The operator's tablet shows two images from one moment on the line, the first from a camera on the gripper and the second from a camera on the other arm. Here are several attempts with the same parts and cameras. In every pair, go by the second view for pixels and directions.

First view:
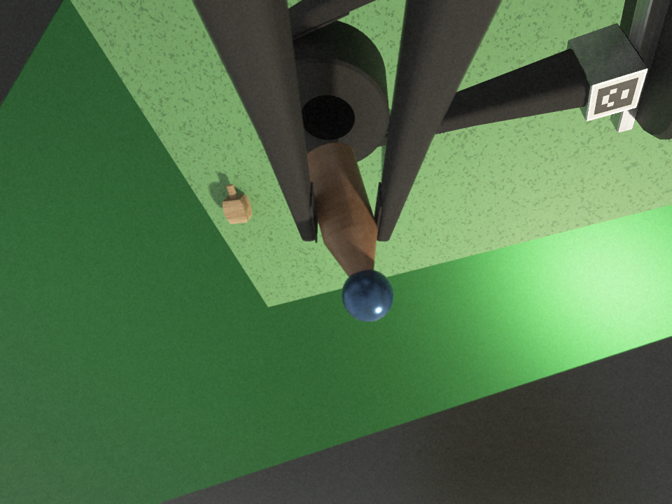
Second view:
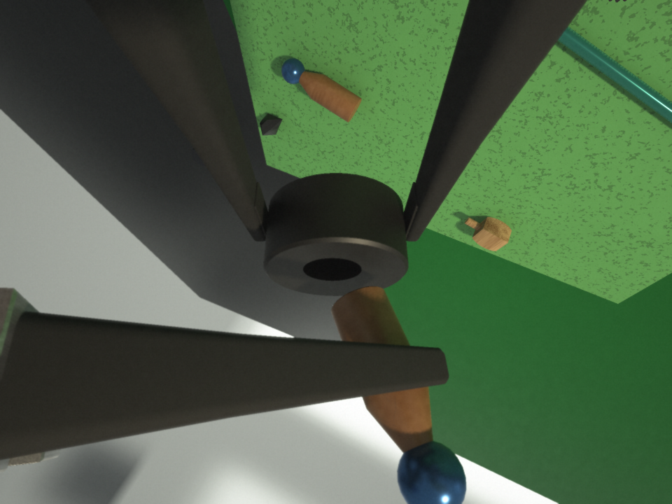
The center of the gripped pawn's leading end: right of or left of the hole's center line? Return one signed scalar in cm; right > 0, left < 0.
0.9
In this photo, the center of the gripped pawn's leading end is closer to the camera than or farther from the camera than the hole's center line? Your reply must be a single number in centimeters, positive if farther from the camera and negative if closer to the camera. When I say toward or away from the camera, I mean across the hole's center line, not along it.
0.4
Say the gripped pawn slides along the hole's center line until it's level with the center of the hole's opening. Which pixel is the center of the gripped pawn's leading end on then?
(357, 274)

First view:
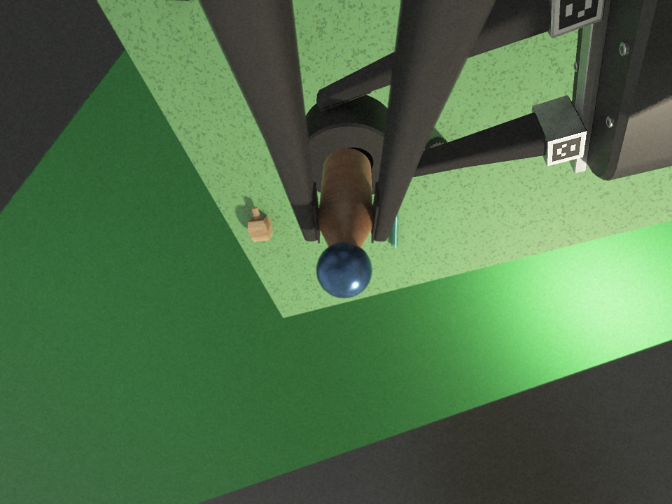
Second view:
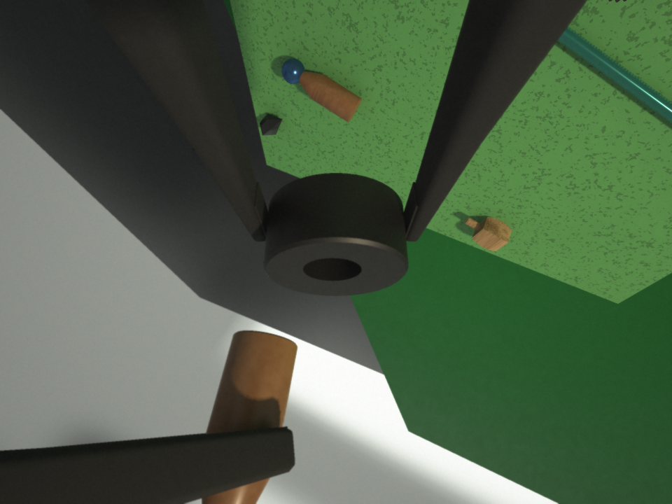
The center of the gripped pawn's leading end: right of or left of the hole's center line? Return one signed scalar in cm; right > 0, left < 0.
-2.1
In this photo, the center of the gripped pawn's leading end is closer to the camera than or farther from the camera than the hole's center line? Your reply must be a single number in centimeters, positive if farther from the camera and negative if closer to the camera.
-0.3
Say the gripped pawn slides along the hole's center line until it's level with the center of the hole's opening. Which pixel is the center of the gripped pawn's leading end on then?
(272, 264)

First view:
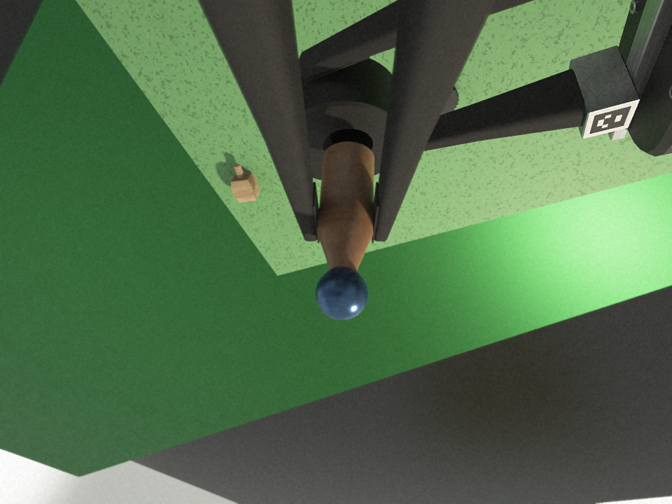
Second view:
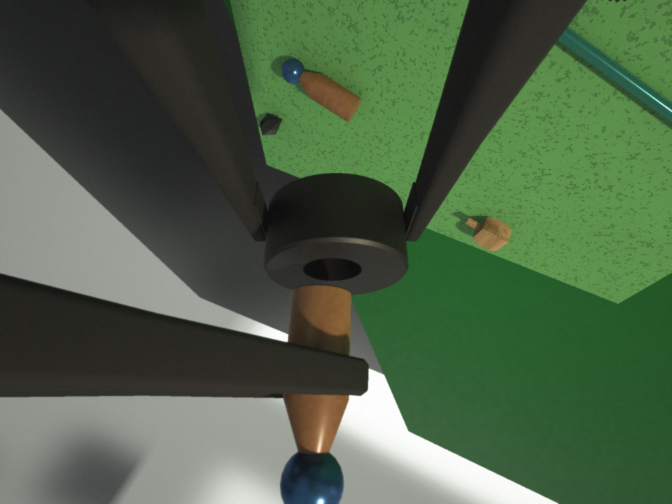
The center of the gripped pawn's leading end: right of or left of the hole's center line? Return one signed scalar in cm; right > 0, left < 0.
-0.4
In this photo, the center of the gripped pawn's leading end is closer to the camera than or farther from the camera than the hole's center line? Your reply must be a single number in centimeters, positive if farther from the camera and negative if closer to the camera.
-0.1
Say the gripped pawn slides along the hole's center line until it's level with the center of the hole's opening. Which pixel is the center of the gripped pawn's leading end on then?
(321, 268)

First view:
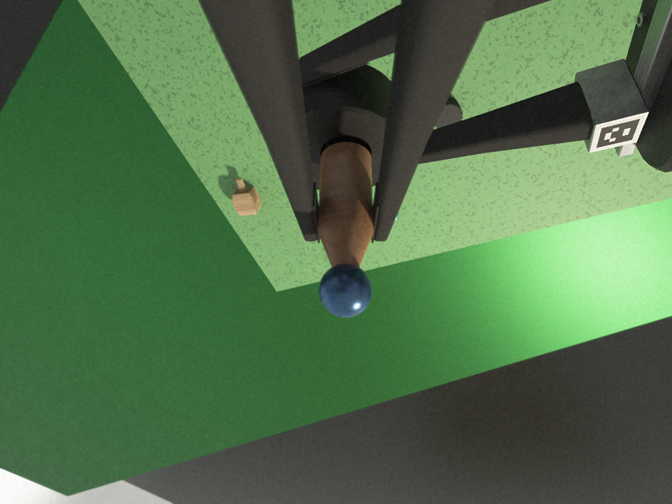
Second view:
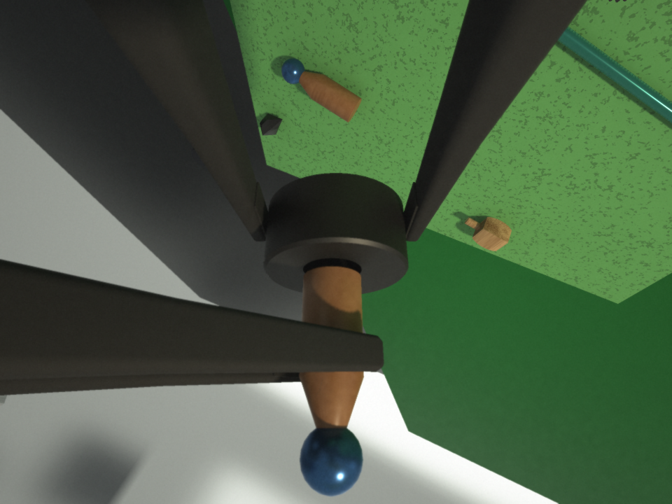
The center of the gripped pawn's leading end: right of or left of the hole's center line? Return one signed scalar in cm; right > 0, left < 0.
0.0
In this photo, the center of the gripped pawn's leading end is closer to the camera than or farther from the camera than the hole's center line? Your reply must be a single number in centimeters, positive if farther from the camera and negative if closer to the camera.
0.0
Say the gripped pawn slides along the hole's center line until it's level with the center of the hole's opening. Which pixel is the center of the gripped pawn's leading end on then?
(332, 270)

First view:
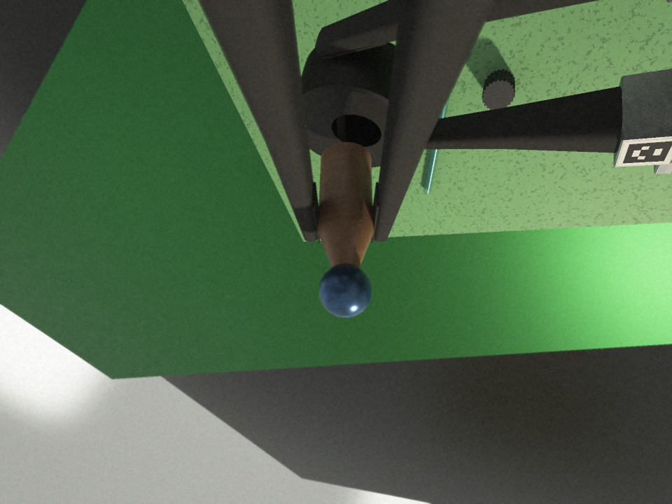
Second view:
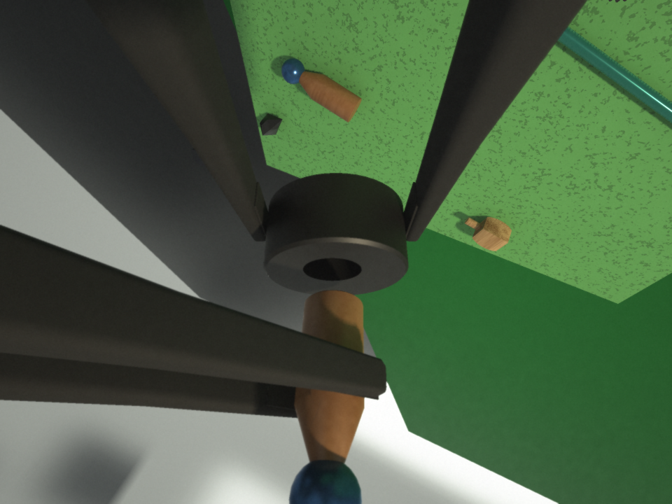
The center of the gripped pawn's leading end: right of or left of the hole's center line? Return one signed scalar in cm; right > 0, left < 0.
0.1
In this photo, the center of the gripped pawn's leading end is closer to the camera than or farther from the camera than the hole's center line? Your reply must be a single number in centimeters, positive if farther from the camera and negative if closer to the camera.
0.2
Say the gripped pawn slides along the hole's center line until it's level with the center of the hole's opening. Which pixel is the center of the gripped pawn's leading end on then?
(333, 272)
